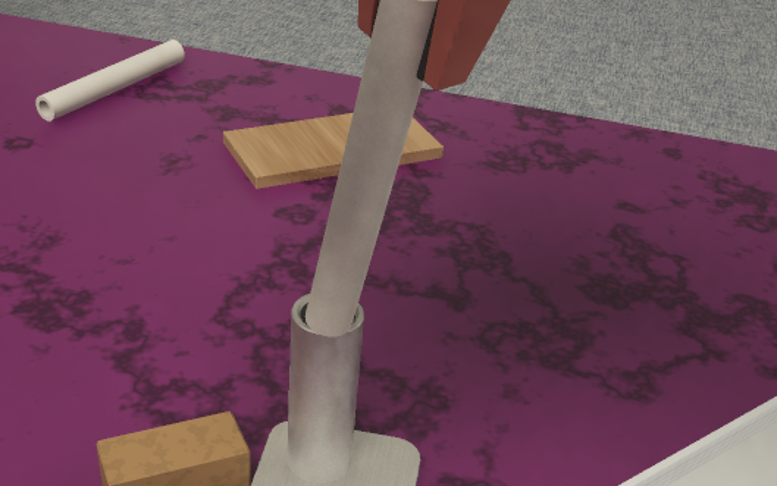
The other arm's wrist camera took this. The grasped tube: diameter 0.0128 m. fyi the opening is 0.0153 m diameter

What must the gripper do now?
Tilt the grasped tube's top 8 degrees left and 8 degrees farther from the camera, pivoting on its bottom. Shift the grasped tube 0.0054 m farther from the camera. Then push it straight in.
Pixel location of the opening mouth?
x=328, y=311
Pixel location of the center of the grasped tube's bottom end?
x=328, y=319
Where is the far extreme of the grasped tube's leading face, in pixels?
x=330, y=302
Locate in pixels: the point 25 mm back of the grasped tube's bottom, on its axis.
x=346, y=251
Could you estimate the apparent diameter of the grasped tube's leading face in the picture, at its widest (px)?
47
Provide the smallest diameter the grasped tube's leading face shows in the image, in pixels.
33
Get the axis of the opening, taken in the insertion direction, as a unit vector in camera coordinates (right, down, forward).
[-0.05, 0.76, 0.64]
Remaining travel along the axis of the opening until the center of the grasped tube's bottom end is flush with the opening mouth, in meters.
0.0014 m
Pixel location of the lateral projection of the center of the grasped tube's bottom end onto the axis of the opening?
x=328, y=307
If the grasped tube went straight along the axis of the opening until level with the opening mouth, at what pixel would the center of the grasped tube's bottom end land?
x=328, y=323
